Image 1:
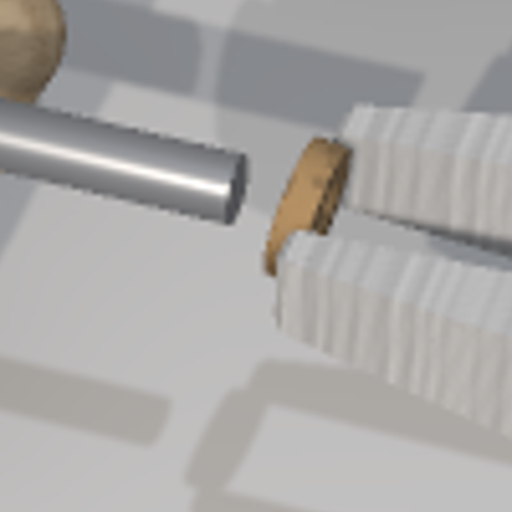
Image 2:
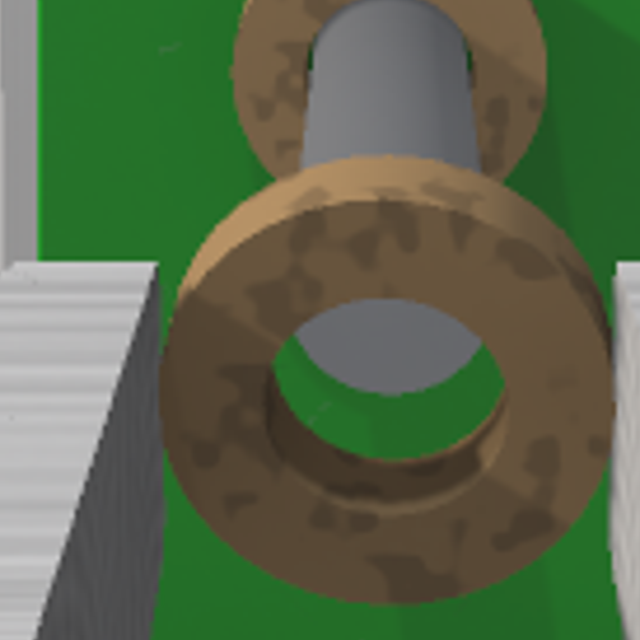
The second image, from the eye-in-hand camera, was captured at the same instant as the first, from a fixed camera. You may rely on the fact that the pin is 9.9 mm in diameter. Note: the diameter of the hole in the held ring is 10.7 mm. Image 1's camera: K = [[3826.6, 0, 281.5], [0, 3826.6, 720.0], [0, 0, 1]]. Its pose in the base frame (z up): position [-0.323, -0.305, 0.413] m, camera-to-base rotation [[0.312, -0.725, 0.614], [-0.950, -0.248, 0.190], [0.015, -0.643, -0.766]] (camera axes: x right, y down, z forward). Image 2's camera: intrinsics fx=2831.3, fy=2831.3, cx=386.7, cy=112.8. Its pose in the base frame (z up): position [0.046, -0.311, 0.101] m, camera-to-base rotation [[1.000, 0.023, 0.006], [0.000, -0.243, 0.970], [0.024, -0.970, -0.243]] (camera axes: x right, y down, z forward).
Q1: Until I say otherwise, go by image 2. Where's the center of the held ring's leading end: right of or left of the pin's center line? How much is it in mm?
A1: 0.0 mm

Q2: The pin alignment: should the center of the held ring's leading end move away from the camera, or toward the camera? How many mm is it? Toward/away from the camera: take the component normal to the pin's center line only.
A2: 0.4 mm toward

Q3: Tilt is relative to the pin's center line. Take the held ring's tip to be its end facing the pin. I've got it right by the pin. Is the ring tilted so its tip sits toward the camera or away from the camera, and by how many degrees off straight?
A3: Tip toward the camera, 9°
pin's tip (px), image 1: (237, 190)
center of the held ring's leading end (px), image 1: (290, 204)
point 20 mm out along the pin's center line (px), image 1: (377, 222)
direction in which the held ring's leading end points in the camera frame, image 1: [-0.92, -0.37, 0.10]
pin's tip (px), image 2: (390, 295)
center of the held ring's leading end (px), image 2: (390, 355)
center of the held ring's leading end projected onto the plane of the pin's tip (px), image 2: (390, 303)
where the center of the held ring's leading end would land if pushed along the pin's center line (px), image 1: (237, 192)
